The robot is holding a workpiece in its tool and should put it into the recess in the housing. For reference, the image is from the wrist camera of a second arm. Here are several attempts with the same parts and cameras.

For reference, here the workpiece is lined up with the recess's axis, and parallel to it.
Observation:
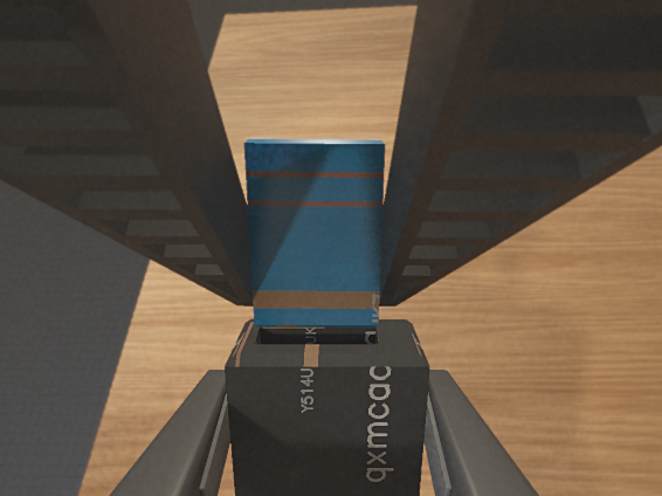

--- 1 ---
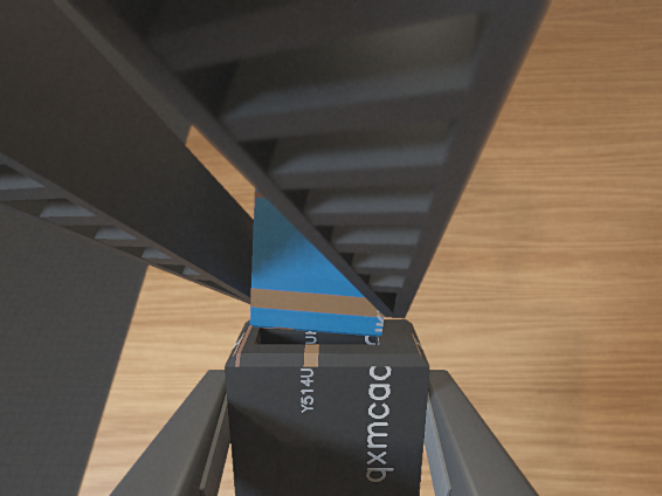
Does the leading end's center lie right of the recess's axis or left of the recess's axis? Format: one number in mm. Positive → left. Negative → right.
+0.2
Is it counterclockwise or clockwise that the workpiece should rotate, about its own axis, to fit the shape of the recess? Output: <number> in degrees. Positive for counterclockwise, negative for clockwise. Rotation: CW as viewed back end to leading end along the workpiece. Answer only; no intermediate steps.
0
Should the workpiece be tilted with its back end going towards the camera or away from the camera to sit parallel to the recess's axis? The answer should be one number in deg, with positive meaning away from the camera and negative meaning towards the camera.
0
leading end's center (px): [316, 324]

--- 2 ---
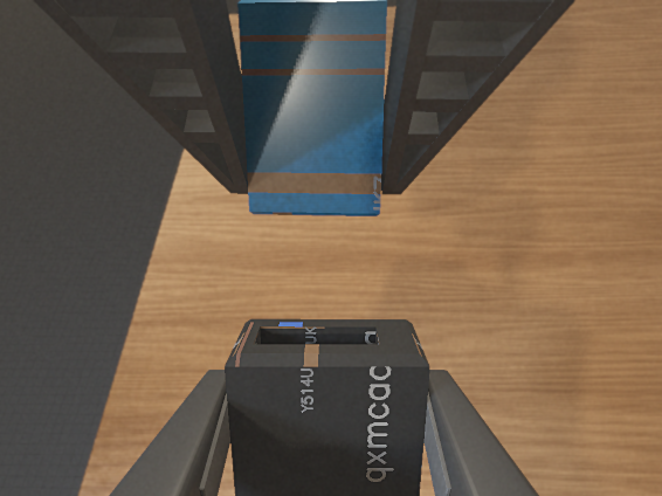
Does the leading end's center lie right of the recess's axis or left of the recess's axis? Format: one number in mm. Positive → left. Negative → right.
-0.1
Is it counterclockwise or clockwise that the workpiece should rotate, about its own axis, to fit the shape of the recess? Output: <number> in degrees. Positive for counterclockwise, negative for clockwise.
+5
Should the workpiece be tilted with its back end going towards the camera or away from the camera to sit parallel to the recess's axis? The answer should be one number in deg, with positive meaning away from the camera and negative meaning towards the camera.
-1
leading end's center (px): [316, 212]

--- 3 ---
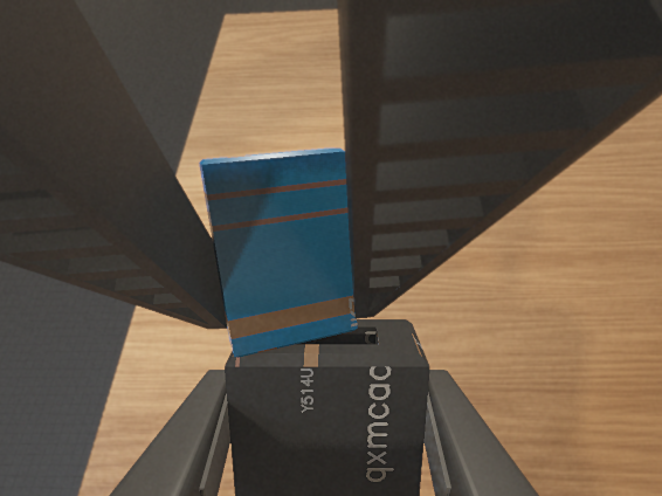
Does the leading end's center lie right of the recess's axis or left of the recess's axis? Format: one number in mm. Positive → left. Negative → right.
+5.5
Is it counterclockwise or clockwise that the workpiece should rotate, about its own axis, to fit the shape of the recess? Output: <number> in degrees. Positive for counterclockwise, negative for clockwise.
-20
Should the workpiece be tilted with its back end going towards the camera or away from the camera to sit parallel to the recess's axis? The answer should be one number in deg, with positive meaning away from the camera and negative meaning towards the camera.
0
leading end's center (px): [293, 337]

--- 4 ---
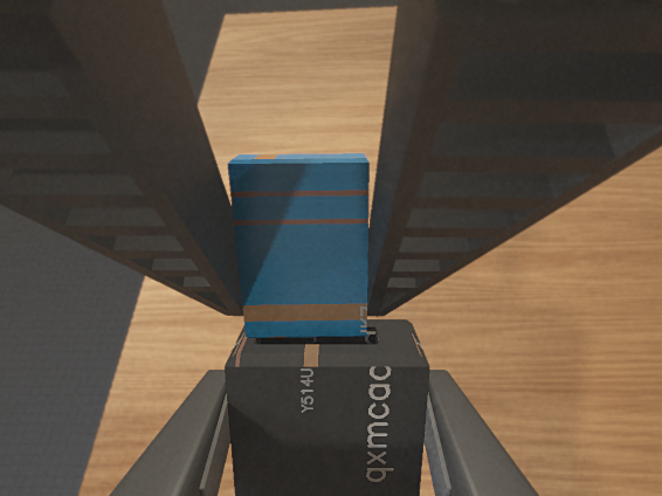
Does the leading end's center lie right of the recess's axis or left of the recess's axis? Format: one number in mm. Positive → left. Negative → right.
+2.3
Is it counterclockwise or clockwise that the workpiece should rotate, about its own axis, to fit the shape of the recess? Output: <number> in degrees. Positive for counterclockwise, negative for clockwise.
0
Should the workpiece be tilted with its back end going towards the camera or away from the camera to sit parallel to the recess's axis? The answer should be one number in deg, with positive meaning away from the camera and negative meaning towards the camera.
+5
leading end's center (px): [307, 329]

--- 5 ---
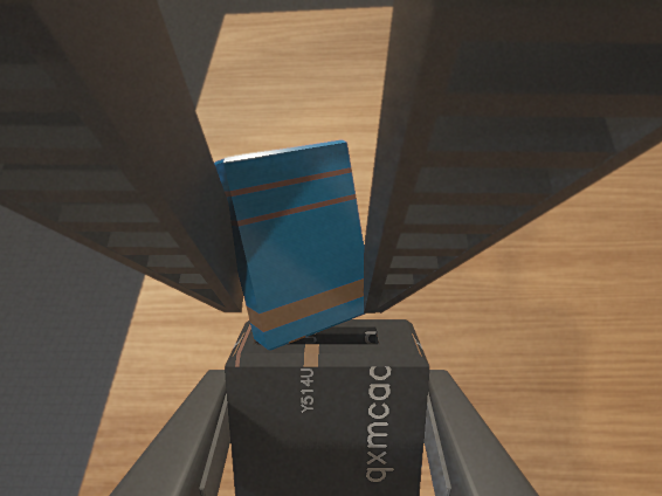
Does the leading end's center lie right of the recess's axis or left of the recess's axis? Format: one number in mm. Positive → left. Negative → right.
+0.2
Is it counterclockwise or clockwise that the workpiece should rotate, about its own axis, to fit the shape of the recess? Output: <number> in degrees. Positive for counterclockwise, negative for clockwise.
-30
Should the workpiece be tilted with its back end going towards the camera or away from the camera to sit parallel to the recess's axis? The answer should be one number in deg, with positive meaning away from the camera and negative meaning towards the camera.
-3
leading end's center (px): [316, 326]
